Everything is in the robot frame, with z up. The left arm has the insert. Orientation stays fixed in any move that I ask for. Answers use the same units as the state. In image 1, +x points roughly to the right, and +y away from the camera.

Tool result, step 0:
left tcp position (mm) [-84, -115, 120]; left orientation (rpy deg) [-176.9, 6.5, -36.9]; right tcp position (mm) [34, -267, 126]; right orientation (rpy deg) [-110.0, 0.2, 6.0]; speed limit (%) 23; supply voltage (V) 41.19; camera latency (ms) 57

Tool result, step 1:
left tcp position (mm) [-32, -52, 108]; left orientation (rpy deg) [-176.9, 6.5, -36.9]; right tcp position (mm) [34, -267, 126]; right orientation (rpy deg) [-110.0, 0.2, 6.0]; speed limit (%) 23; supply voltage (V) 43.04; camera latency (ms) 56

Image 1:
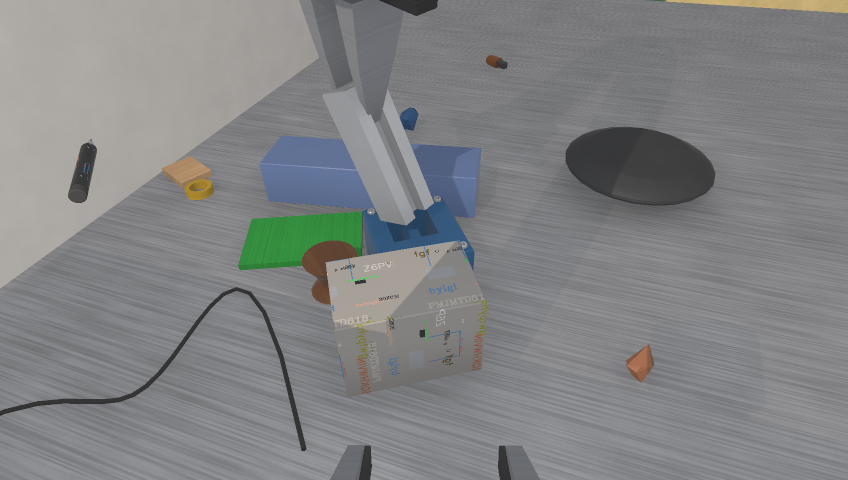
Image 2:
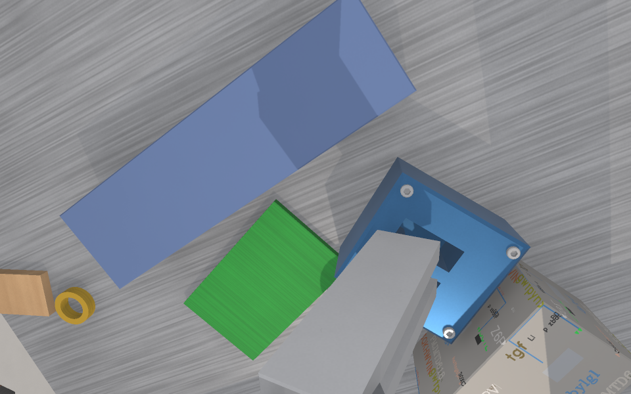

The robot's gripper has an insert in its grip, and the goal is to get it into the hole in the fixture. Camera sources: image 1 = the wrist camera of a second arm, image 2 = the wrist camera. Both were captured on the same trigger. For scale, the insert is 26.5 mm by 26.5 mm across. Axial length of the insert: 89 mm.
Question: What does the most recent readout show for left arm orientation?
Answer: [-176.9, 6.5, -36.9]
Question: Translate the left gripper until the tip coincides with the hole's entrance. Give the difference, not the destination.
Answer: [2, -4, -6]
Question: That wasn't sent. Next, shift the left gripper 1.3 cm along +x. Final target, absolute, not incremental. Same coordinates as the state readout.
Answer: [-19, -52, 108]
